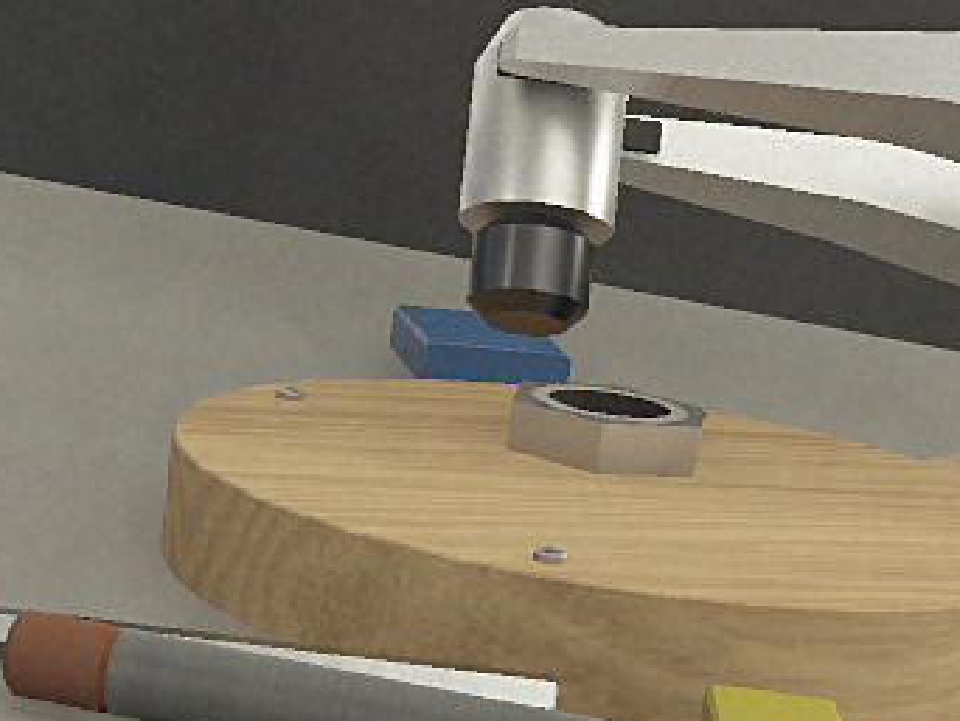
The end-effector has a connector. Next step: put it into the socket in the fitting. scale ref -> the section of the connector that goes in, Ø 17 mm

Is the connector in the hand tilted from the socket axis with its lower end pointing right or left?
Right
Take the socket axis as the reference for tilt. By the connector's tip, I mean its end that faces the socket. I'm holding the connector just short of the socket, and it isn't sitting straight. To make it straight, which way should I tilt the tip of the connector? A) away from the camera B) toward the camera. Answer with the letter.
A
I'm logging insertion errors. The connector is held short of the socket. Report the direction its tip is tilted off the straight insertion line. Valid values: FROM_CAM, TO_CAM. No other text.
TO_CAM
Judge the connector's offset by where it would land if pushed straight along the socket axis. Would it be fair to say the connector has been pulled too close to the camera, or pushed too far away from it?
pushed
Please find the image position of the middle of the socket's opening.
(609, 403)
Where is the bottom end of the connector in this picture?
(525, 324)
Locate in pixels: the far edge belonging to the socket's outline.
(610, 392)
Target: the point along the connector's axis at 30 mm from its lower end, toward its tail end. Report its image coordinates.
(547, 113)
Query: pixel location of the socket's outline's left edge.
(548, 394)
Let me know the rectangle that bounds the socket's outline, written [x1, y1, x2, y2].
[548, 389, 670, 418]
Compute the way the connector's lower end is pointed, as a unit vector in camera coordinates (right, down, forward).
[-0.10, 0.99, -0.09]
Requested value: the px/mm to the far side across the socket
1.3
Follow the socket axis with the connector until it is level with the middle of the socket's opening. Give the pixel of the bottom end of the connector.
(516, 386)
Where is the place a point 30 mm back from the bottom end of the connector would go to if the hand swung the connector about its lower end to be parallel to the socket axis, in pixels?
(555, 103)
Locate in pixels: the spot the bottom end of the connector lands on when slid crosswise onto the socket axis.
(618, 341)
